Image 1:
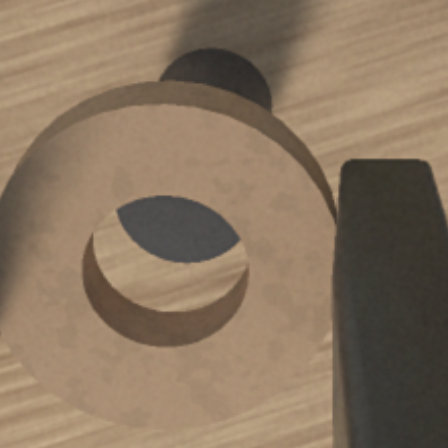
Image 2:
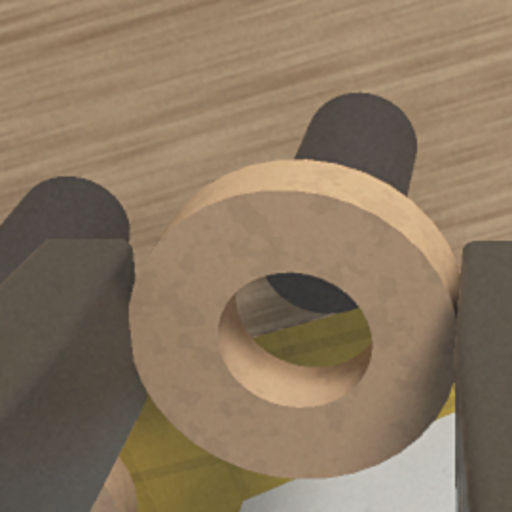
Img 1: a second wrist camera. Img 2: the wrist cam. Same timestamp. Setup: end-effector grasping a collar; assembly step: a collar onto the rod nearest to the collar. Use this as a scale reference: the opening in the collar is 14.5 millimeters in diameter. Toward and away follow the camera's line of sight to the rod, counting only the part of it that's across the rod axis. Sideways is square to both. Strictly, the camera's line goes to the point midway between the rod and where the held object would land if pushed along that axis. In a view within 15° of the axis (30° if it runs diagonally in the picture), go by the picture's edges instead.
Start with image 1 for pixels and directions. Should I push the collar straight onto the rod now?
Yes. It's lined up and straight, so slide it straight on.
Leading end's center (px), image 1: (172, 240)
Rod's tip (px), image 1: (185, 198)
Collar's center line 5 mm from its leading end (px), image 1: (168, 260)
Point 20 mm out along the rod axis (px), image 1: (163, 273)
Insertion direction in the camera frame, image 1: [-0.12, -0.32, 0.94]
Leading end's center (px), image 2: (310, 303)
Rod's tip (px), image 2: (325, 255)
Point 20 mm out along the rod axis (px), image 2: (296, 344)
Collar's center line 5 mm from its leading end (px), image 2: (301, 326)
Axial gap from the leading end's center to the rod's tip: 12 mm
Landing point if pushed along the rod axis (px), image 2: (326, 255)
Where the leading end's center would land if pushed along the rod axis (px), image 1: (185, 199)
